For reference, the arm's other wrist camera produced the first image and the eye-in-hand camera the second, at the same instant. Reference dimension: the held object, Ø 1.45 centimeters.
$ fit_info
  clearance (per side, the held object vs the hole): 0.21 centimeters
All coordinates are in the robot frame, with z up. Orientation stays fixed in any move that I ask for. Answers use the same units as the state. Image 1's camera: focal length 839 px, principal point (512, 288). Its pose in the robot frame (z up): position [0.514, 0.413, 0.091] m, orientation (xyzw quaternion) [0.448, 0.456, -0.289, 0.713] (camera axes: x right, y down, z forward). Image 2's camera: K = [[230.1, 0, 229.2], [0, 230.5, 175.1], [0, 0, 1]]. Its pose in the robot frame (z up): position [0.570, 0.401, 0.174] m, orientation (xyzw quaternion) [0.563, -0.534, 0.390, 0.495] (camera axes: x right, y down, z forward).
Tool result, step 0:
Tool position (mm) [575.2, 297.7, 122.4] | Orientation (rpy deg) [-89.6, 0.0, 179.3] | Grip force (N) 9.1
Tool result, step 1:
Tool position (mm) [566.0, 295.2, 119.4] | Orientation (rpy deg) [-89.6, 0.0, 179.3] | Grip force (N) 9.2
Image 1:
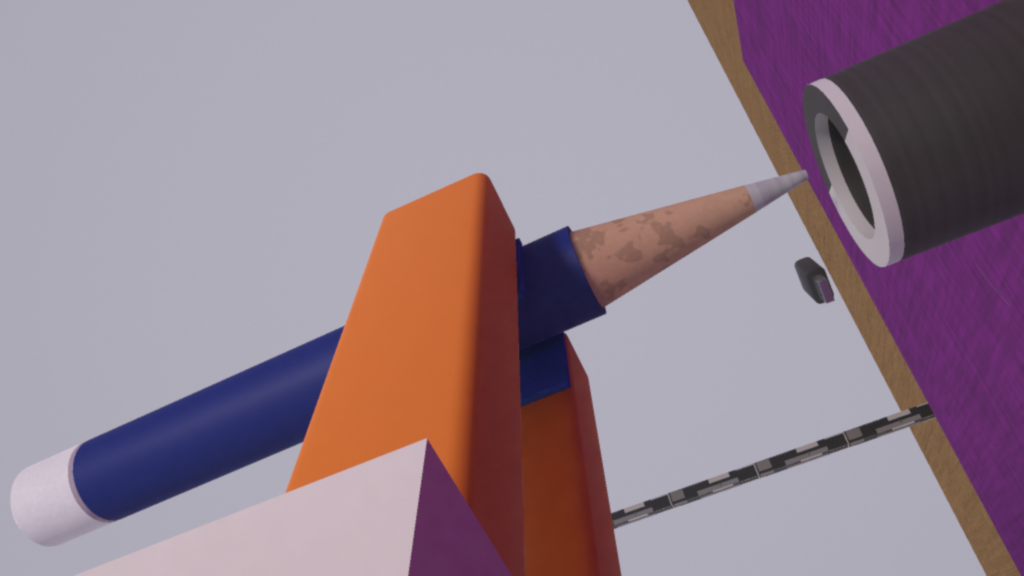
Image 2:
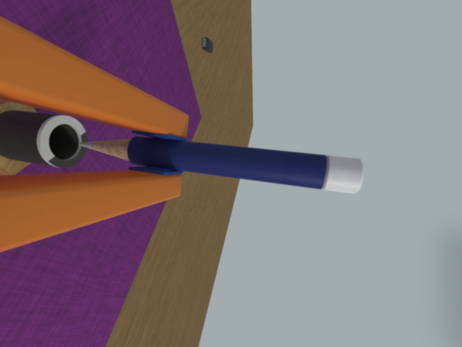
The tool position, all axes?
[566.0, 295.2, 119.4]
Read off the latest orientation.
[-89.6, 0.0, 179.3]
